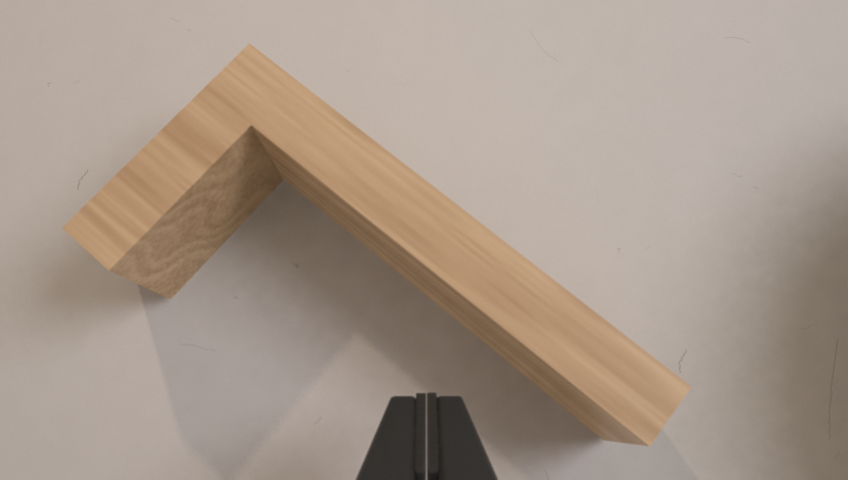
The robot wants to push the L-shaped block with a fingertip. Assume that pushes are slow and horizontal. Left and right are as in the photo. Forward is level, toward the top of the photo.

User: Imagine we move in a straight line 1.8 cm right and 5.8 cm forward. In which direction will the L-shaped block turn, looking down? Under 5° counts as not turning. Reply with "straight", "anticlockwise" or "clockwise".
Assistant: anticlockwise

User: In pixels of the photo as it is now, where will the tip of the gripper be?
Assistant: (504, 154)

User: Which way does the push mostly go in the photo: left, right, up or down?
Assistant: up

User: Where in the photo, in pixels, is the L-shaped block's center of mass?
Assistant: (366, 235)
